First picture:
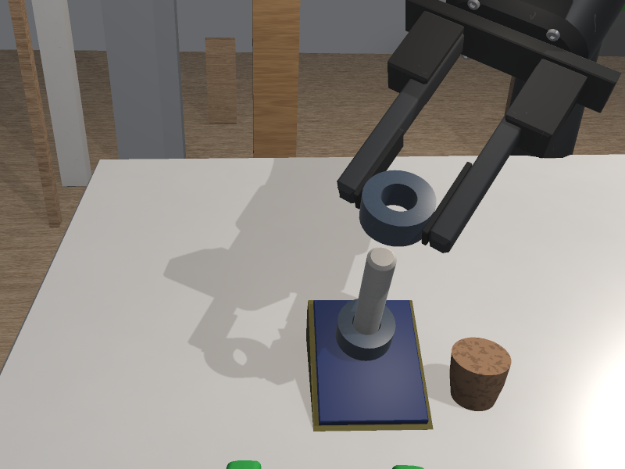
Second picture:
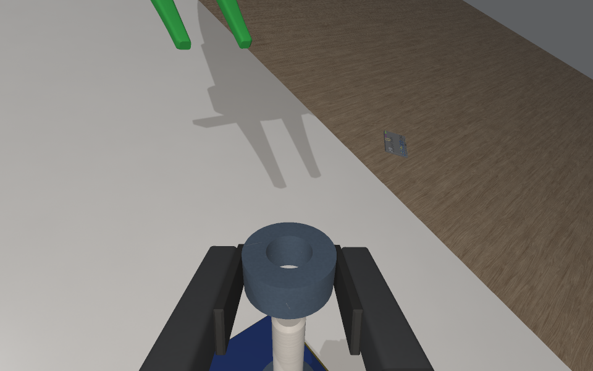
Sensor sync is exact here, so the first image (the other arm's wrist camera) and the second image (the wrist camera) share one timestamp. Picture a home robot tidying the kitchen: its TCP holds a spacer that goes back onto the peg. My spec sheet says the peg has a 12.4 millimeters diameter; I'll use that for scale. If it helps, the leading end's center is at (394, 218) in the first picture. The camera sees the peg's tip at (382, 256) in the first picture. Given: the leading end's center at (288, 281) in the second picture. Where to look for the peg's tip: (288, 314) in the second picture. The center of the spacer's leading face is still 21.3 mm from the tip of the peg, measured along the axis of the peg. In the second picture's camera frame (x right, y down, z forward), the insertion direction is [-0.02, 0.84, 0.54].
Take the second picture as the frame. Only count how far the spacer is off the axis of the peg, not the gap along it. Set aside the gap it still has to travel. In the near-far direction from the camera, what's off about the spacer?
It's too near the camera.
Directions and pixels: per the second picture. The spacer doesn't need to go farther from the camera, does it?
Yes, it does.
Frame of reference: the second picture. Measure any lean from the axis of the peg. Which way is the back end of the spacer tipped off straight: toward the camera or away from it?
The back end is tipped away from the camera.
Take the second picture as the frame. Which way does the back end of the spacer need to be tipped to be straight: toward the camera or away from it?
The back end needs to be tipped toward the camera.
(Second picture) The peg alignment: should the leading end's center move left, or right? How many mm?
0 mm
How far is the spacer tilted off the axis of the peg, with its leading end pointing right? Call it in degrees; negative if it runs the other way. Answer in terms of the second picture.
0
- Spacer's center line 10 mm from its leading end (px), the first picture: (398, 201)
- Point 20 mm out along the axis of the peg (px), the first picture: (389, 225)
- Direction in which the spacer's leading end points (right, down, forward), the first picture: [-0.03, 0.61, 0.79]
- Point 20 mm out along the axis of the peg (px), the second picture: (289, 276)
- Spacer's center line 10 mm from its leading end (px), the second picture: (289, 257)
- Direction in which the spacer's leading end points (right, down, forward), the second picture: [-0.03, 0.86, 0.51]
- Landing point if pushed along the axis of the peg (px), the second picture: (288, 322)
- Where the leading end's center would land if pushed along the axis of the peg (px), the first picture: (386, 252)
